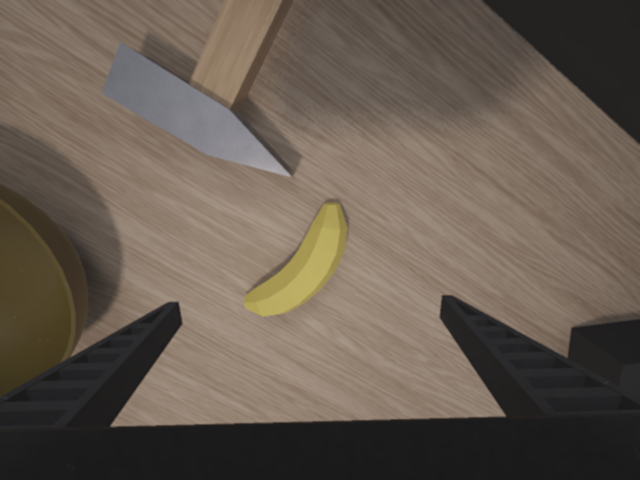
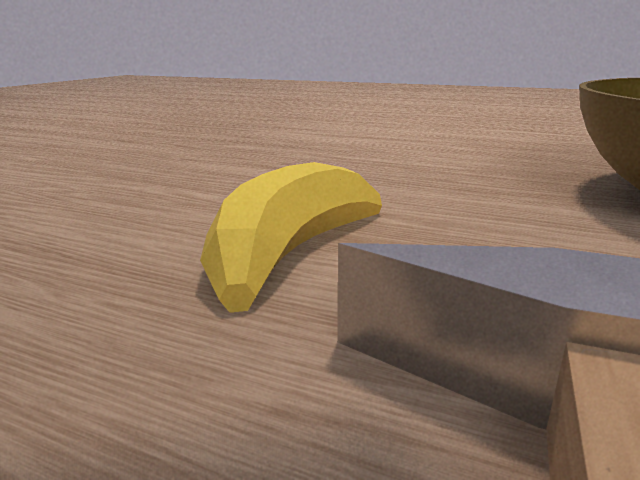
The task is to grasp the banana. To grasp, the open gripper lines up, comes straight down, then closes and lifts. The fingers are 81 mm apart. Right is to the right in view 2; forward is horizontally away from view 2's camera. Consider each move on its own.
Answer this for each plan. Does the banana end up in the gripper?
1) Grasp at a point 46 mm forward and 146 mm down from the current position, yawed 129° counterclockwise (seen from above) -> Yes.
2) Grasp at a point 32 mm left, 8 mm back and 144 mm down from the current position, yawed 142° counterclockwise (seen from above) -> No.
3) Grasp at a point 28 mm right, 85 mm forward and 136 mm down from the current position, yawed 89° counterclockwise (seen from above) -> No.
